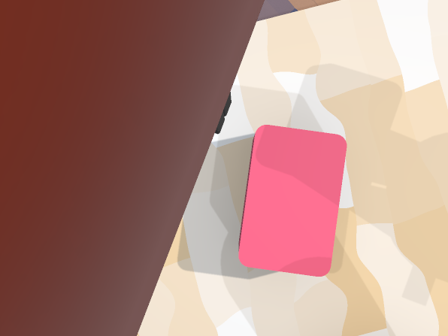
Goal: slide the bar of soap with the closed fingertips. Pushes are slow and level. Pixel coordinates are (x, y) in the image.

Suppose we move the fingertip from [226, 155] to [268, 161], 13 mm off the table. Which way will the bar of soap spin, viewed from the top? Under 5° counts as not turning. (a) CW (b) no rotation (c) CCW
a
